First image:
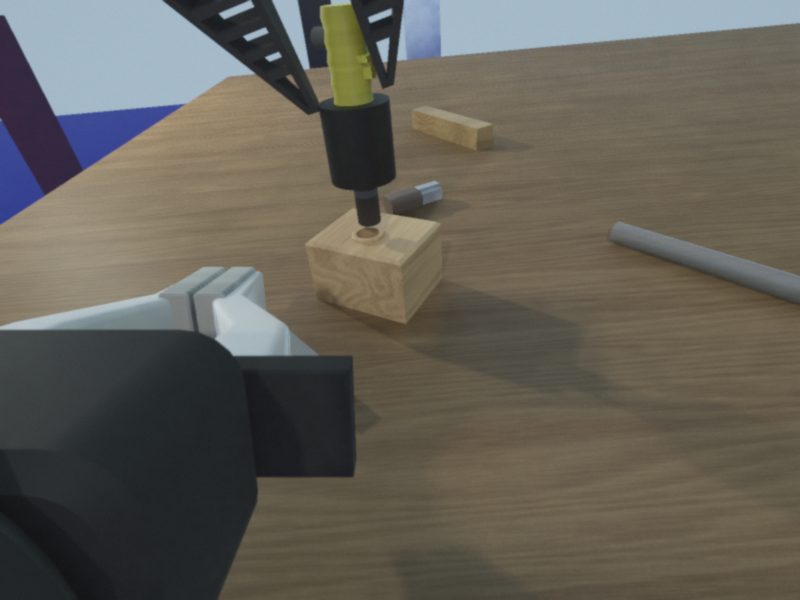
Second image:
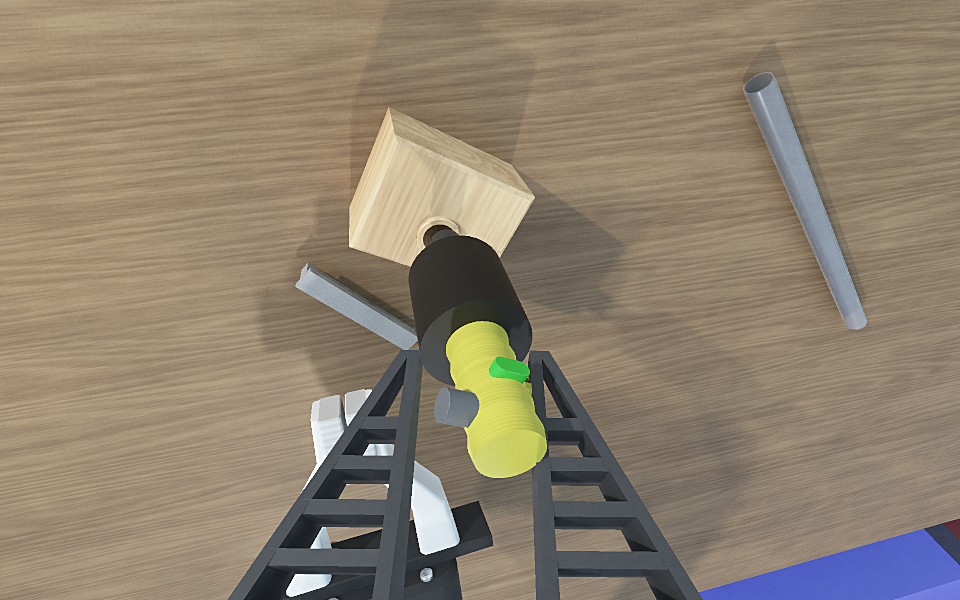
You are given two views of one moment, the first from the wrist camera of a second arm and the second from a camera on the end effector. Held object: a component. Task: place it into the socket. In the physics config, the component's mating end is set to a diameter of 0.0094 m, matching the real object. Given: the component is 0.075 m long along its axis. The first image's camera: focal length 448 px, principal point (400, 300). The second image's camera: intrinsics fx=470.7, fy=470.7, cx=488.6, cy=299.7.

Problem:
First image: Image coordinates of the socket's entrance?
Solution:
(367, 232)
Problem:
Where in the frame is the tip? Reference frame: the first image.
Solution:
(369, 221)
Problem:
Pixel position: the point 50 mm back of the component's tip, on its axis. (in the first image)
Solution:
(352, 89)
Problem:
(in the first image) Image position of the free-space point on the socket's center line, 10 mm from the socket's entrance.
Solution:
(364, 210)
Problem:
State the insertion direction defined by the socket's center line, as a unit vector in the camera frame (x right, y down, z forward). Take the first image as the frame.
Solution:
[0.08, 0.80, 0.59]
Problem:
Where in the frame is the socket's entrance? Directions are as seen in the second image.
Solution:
(439, 239)
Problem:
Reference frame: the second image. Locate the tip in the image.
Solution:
(445, 243)
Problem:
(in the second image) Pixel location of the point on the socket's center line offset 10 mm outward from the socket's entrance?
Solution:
(444, 255)
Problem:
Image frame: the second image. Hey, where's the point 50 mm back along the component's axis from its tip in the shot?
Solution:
(481, 357)
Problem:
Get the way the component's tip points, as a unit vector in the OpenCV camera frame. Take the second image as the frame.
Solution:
[-0.22, -0.58, 0.78]
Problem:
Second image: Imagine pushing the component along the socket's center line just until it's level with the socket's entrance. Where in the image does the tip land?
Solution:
(443, 235)
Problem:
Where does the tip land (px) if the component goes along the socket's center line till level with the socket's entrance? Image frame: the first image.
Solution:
(371, 231)
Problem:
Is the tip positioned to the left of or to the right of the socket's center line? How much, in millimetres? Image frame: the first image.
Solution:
right, 1 mm
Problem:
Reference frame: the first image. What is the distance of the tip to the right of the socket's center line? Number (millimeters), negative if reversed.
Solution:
1
